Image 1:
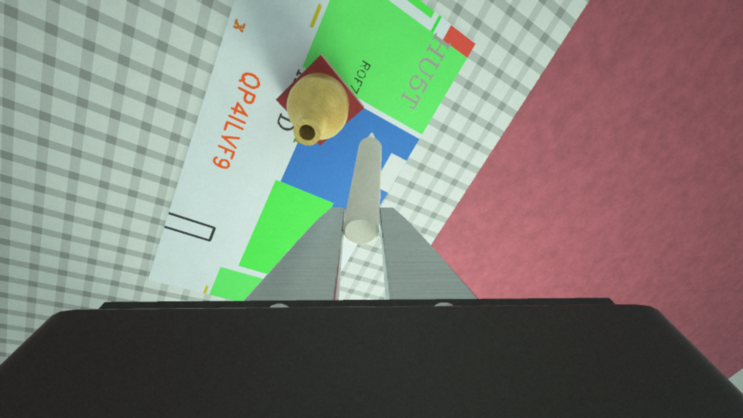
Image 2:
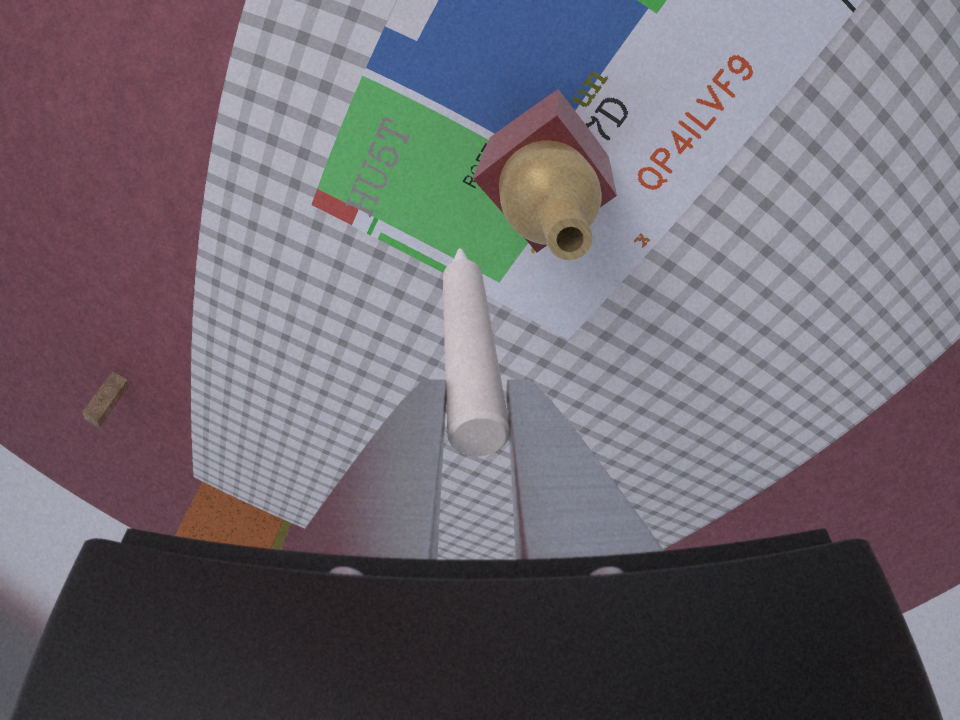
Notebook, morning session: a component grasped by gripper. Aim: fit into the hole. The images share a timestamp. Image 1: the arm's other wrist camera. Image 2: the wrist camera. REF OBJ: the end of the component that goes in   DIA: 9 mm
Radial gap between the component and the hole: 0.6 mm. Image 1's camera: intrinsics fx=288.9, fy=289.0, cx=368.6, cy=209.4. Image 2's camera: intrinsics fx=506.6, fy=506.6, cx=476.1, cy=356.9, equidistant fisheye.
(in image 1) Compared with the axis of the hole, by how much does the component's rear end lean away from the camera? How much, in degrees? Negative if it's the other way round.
1

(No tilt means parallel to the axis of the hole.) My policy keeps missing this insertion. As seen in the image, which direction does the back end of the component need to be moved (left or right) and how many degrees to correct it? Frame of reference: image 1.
Right, 4 degrees

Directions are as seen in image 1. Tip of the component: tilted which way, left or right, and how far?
4° to the right

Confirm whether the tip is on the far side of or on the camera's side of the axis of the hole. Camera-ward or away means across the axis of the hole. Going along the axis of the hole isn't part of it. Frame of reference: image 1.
Camera's side

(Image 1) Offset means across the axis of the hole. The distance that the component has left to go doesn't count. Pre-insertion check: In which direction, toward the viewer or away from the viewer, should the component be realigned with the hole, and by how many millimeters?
Away from the viewer, 11.0 mm
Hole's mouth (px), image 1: (307,132)
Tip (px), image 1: (371,134)
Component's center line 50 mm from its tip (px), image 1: (367,172)
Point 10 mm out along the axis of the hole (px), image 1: (304,138)
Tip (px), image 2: (459,250)
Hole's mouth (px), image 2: (570,239)
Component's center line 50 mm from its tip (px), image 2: (467,323)
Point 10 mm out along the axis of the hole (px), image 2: (574,250)
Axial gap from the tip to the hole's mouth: 7.4 mm
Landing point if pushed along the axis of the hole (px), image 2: (460,242)
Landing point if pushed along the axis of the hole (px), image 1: (371,130)

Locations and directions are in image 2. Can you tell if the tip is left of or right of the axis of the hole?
Left

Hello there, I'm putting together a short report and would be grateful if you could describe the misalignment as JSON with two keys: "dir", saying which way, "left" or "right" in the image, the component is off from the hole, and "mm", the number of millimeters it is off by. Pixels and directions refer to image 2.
{"dir": "left", "mm": 40.0}
